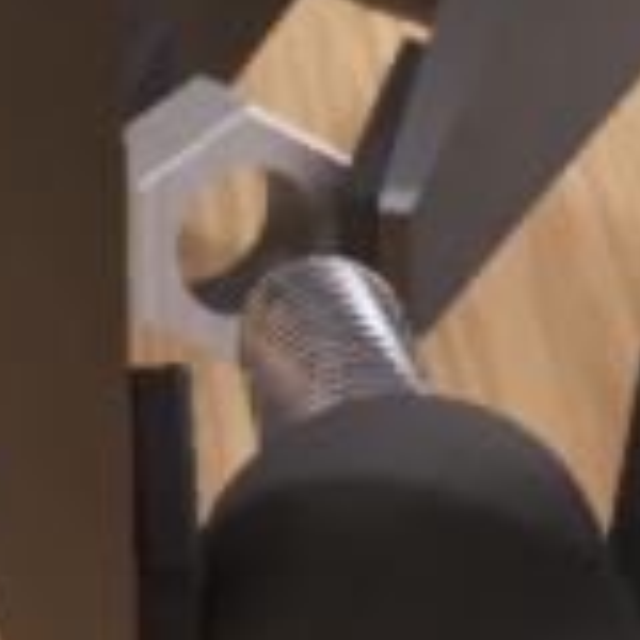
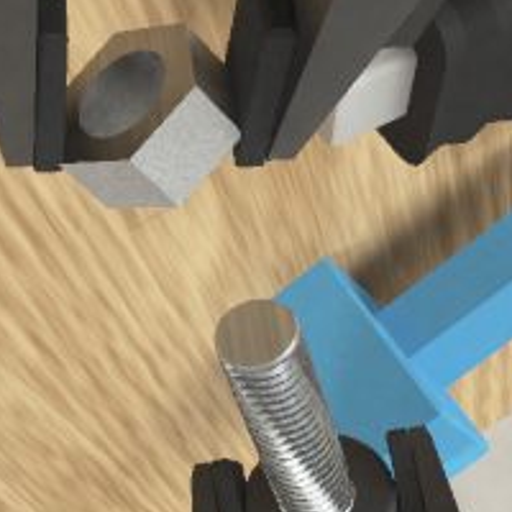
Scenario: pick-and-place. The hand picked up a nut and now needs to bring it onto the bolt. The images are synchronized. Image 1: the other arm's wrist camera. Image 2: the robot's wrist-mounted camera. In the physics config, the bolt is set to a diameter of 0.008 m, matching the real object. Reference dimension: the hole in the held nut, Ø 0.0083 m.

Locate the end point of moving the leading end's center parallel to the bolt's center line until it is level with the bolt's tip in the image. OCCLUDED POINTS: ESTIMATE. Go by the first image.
[287, 391]

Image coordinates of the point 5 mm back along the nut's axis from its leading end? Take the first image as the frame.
[210, 216]

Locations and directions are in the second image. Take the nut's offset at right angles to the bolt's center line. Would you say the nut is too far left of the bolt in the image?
Yes

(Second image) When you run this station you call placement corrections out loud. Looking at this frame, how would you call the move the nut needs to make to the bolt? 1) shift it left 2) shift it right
2

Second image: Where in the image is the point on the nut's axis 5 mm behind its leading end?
[135, 106]

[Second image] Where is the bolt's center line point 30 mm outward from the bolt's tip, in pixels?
[167, 97]

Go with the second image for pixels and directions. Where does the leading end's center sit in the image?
[171, 141]

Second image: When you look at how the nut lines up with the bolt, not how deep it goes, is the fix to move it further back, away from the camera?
No

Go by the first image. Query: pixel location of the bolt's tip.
[319, 334]

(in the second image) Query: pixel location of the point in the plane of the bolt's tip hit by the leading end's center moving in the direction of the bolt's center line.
[235, 311]

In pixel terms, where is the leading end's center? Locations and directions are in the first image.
[248, 242]

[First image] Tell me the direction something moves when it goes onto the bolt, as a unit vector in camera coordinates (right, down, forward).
[0.09, 0.44, -0.89]

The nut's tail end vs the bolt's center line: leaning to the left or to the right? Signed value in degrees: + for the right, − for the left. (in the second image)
-19

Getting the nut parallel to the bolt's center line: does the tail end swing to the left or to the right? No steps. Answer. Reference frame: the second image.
Right

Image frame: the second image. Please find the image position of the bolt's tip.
[255, 332]

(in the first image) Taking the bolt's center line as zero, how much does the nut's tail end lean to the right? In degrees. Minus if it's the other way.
-19

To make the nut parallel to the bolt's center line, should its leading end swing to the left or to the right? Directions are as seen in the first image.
Left
